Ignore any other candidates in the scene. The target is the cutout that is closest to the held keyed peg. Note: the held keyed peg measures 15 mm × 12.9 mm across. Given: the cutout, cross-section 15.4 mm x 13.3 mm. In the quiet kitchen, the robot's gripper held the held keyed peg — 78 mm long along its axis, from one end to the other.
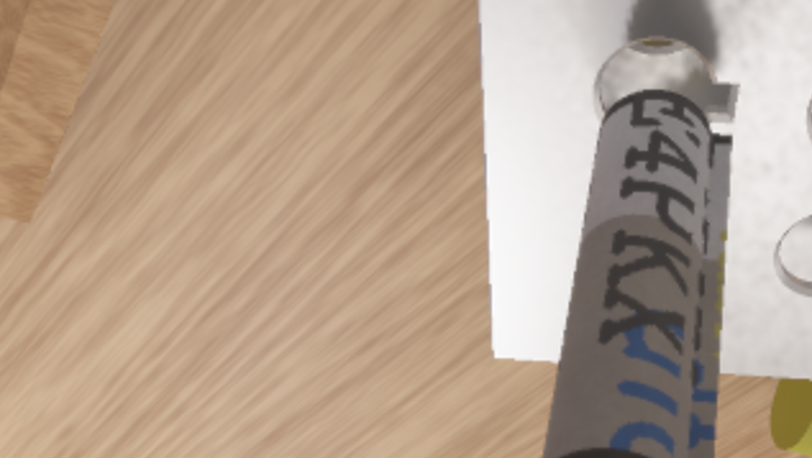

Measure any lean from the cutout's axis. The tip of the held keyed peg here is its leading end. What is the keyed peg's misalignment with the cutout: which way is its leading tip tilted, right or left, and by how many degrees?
Right, 3 degrees
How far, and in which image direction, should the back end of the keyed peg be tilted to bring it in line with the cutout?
3° to the right
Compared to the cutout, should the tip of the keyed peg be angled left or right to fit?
Left.
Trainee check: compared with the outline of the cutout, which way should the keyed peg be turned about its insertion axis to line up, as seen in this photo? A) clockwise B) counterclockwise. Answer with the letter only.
A
